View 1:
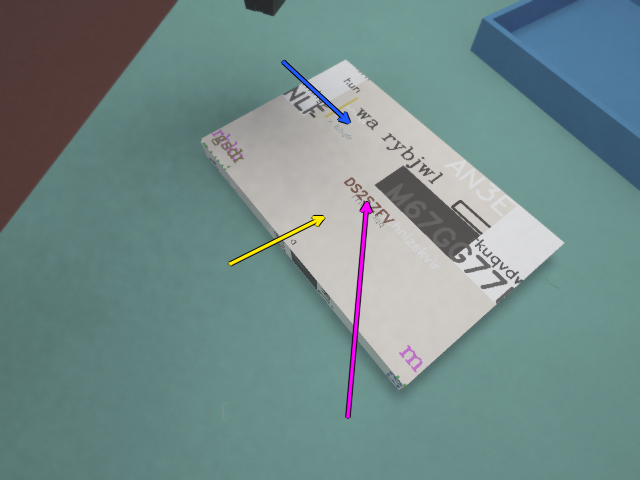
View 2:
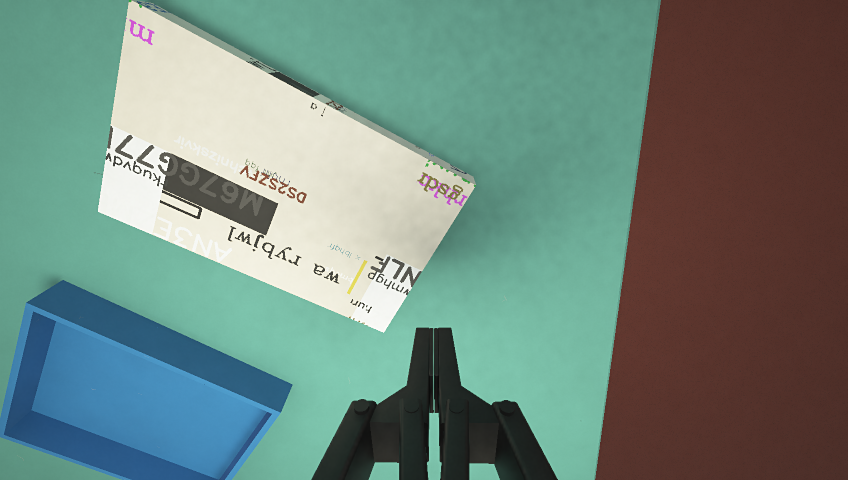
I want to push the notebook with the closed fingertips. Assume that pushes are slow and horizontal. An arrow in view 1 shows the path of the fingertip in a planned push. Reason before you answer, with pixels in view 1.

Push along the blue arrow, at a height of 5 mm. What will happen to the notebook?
Center of mass: [367, 194]
Path: [283, 62] to [348, 121]
Looking along the push, its line passes 24 mm left of the center of mass.
Pushing on the left turns it clockwise.
Answer: It slides, and turns clockwise by about 5° (seen from above).
